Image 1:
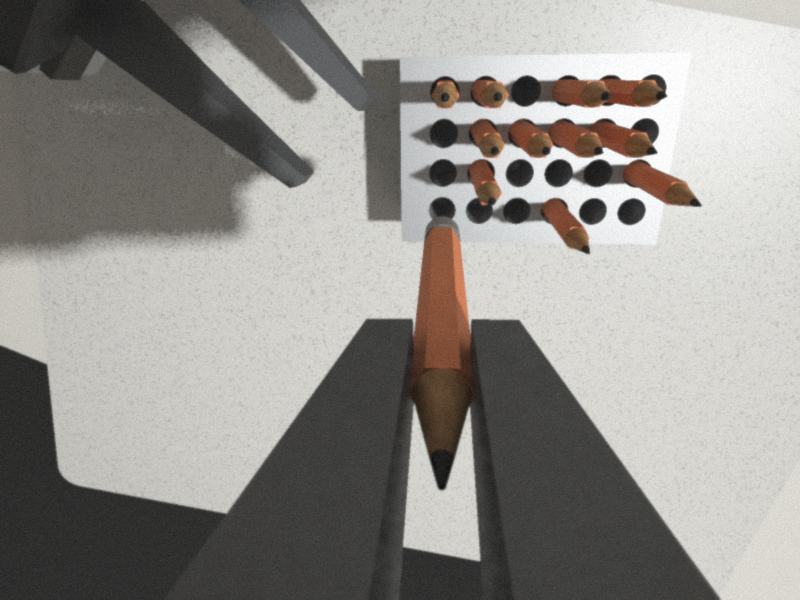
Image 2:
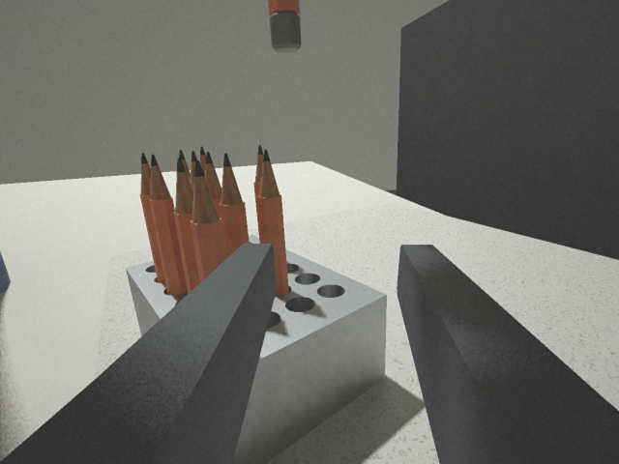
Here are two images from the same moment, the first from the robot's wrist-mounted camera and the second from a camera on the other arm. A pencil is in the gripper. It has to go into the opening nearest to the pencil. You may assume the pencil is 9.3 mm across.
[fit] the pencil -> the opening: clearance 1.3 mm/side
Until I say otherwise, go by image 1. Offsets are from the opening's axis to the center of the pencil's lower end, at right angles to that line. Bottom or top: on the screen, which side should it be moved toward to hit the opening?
top
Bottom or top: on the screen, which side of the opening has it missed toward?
bottom
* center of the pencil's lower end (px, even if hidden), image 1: [442, 232]
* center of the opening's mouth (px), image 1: [443, 173]
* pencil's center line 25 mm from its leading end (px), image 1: [442, 262]
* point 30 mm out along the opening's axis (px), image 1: [443, 186]
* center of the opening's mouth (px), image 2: [300, 304]
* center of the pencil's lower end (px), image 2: [286, 50]
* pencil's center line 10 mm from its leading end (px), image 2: [284, 13]
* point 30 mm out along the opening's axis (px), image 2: [295, 230]
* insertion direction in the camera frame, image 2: [0.05, 0.95, 0.31]
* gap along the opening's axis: 88.6 mm
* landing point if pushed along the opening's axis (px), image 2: [302, 303]
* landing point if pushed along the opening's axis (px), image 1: [442, 175]
